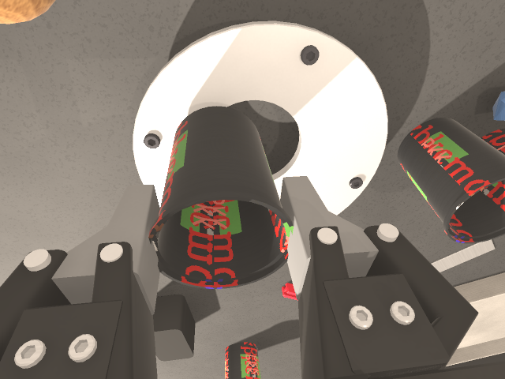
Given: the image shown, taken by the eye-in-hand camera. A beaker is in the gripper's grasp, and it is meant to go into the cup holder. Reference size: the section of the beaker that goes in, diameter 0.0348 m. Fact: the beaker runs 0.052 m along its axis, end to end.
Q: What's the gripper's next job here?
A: Move the beaker 14 mm right and 6 mm to the far side. Then push it straight in.

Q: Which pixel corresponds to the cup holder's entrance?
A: (252, 147)

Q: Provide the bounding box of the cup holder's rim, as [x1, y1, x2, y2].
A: [202, 100, 301, 185]

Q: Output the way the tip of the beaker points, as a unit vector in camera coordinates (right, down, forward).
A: [-0.12, -0.67, 0.74]

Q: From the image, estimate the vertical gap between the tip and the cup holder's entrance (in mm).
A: 6 mm
